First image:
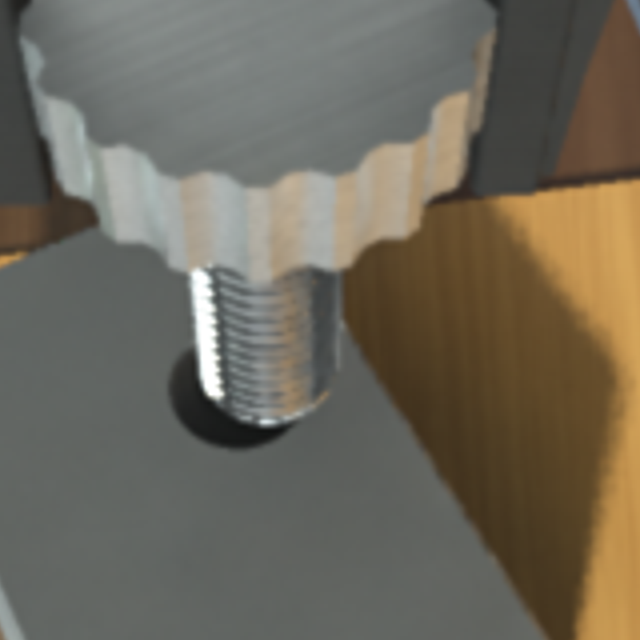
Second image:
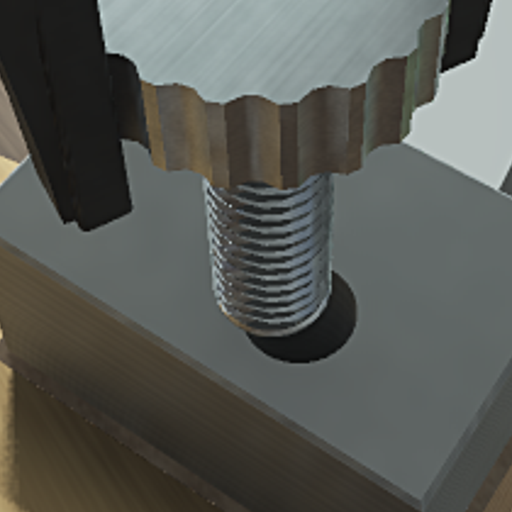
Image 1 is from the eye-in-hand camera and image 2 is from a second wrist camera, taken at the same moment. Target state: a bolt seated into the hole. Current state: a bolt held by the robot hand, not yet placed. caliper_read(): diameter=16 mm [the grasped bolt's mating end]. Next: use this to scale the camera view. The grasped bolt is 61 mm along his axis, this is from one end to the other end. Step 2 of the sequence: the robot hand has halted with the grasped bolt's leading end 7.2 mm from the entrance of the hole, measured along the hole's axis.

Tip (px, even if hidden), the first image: [269, 362]
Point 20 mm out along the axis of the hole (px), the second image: [299, 232]
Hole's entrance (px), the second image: [299, 310]
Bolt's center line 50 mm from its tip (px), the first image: [260, 81]

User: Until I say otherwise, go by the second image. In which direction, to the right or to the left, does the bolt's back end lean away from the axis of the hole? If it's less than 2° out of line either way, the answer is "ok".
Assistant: ok
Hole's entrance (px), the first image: [239, 385]

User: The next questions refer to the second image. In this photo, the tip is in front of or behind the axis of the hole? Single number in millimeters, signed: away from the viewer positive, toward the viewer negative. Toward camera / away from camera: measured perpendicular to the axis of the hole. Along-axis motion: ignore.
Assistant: -1

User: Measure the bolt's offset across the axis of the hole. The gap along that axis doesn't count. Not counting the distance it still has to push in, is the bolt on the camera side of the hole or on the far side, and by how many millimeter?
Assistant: On the camera side, 1 mm.
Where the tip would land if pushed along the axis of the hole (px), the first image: [269, 394]
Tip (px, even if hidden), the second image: [272, 288]

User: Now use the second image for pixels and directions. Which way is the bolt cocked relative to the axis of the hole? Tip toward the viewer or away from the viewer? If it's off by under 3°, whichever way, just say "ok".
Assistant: ok
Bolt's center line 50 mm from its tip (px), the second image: [263, 35]
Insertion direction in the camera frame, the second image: [0.01, 0.62, 0.78]
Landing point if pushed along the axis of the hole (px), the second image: [273, 315]

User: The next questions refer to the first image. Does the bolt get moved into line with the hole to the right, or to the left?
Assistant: left

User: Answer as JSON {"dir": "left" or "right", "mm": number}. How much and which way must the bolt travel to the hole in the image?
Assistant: {"dir": "left", "mm": 3}

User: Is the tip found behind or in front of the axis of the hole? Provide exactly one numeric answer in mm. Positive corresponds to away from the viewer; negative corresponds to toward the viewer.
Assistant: -1
